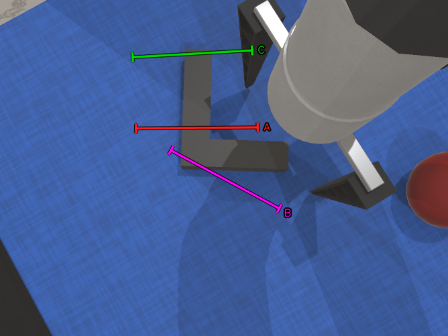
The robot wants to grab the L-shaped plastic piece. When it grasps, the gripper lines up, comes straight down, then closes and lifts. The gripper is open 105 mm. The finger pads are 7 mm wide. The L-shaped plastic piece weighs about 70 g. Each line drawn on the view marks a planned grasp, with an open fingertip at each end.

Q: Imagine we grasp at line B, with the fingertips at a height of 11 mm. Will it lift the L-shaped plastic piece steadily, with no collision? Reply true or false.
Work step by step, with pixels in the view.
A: Open fingertips: (170, 150) and (279, 208)
Way in: clear.
The fingers overlap it by 9 mm from their tips.
They only catch its edge, so the first finger pushes it aside.
Answer: false
